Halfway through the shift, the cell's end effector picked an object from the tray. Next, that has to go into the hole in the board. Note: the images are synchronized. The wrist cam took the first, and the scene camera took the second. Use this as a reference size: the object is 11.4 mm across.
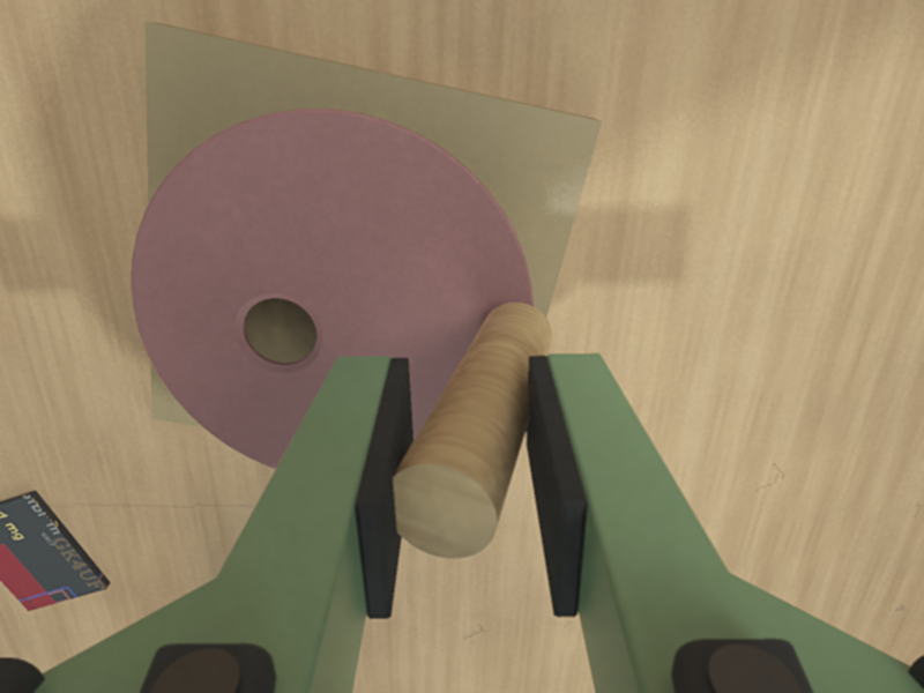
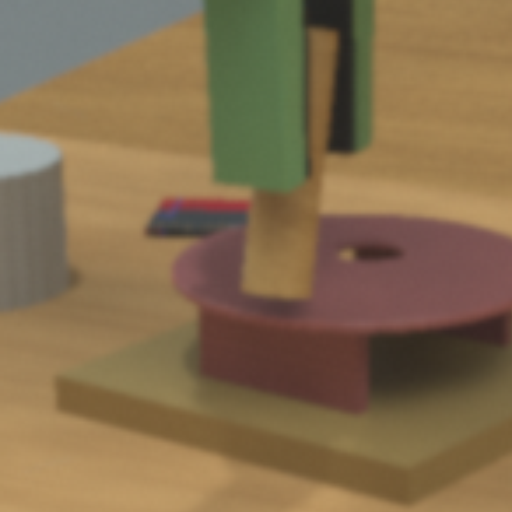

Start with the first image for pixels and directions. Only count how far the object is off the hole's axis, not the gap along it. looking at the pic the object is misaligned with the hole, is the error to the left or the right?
to the right

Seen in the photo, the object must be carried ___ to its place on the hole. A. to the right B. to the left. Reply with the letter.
B

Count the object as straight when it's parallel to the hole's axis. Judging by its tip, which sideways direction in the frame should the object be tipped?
Left

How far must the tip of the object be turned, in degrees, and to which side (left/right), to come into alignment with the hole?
14 degrees, left

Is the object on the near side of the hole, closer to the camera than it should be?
Yes

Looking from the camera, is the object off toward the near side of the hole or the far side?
Near side
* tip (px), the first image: (517, 335)
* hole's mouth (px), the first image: (278, 334)
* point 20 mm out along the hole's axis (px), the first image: (237, 394)
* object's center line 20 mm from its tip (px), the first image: (490, 396)
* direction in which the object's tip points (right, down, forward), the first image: [0.25, -0.41, 0.88]
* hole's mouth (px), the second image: (371, 248)
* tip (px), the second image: (276, 293)
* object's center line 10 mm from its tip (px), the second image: (282, 233)
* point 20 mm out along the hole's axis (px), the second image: (370, 139)
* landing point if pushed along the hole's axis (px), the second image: (277, 311)
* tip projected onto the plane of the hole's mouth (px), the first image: (515, 328)
